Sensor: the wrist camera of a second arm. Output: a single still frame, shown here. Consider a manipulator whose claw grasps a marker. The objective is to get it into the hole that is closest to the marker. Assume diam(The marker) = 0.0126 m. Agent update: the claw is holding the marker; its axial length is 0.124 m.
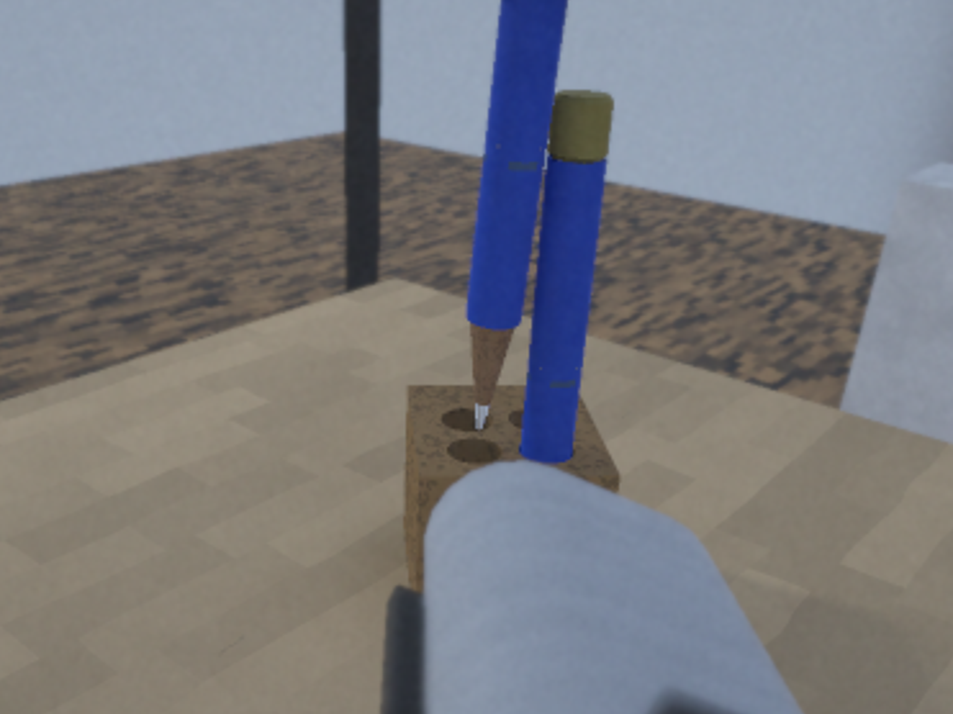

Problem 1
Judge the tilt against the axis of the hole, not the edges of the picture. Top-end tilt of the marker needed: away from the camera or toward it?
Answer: The top end needs tilting 4.0° away from the camera.
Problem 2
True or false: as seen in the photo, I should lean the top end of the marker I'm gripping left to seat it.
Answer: True
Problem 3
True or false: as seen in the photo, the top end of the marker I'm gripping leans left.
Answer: False
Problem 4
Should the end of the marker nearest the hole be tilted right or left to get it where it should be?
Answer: right
